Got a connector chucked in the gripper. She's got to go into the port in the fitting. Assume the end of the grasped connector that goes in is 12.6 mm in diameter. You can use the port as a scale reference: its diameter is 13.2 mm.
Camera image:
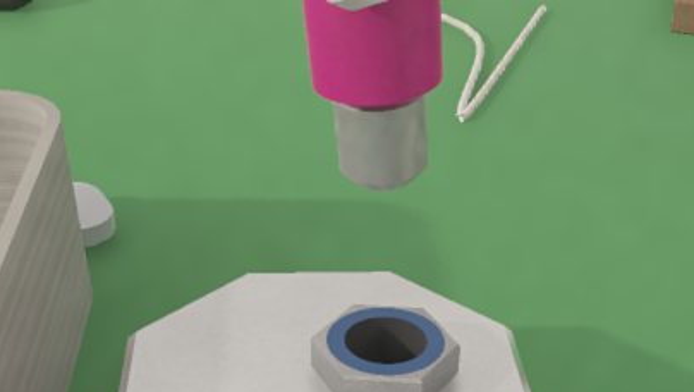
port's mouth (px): (385, 340)
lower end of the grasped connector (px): (384, 175)
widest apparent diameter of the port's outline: 83 px
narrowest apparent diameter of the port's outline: 47 px
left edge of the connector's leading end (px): (354, 177)
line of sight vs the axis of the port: 56°
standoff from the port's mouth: 26.6 mm
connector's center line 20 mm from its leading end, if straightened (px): (390, 31)
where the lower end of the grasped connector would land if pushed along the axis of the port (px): (379, 332)
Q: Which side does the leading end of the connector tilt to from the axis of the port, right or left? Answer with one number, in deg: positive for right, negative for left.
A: 6
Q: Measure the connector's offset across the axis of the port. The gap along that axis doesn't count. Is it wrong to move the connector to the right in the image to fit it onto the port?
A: No
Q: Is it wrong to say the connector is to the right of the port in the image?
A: Yes
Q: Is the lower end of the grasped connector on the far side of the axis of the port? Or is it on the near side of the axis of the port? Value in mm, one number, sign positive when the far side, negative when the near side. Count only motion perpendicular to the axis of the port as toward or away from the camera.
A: 2.2
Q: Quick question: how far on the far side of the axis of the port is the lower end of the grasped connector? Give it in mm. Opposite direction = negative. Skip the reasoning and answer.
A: 2.2
